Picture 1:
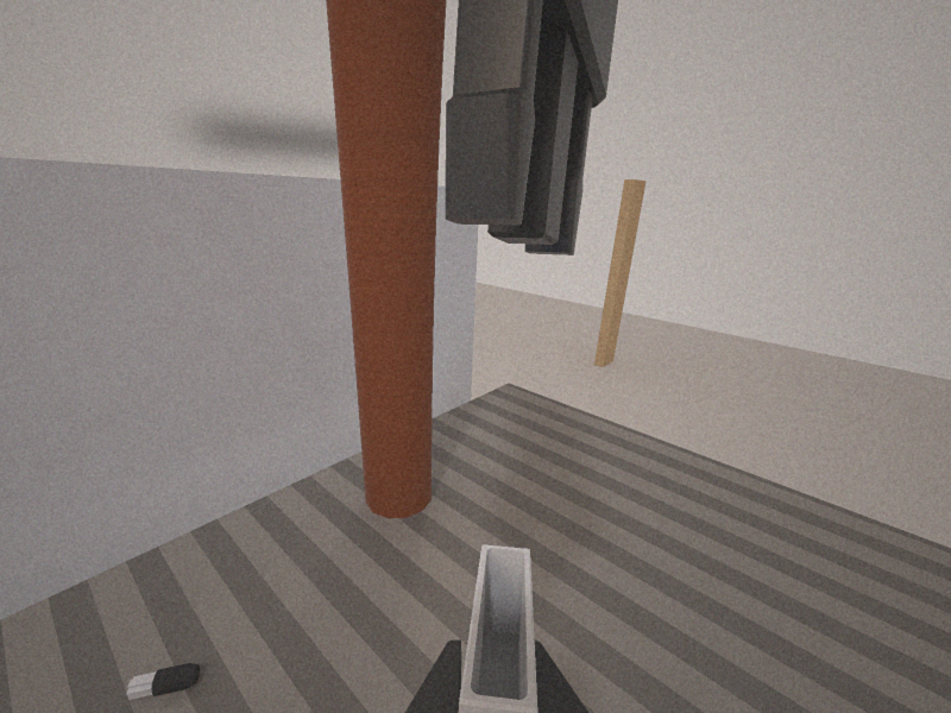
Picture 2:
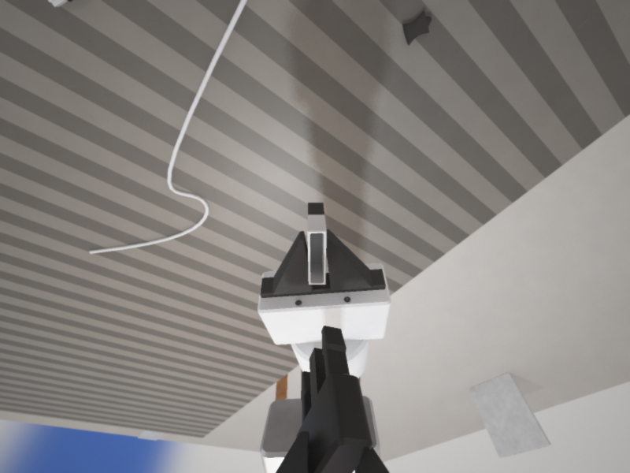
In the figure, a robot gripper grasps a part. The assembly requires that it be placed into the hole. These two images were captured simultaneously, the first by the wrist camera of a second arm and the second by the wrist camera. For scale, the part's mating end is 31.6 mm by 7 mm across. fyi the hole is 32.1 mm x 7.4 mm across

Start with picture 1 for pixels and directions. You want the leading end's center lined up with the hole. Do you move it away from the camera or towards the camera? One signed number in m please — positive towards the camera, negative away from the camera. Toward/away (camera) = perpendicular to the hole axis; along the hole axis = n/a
-0.007
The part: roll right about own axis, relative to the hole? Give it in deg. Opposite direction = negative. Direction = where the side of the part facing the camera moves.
-18
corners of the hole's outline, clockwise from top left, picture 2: [309, 233], [324, 233], [323, 283], [310, 283]
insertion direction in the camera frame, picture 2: [-0.01, -0.49, 0.87]
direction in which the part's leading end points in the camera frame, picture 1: [-0.08, 0.98, 0.19]
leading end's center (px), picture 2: [320, 353]
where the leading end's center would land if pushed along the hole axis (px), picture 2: [317, 270]
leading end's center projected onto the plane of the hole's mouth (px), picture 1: [501, 643]
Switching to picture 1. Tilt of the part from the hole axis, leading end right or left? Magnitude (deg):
left, 2 deg
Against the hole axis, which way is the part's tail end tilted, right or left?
right
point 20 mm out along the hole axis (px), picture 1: [509, 493]
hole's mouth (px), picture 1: [503, 606]
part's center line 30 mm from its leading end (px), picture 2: [328, 438]
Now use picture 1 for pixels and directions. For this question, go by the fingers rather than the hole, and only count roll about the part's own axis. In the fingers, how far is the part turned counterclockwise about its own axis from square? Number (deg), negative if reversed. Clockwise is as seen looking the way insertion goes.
-18
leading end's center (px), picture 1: [523, 241]
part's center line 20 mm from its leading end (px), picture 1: [541, 56]
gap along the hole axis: 0.057 m
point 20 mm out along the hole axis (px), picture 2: [317, 281]
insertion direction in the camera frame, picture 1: [-0.04, 0.98, 0.19]
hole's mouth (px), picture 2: [317, 259]
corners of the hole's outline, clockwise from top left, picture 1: [487, 547], [524, 550], [528, 701], [469, 693]
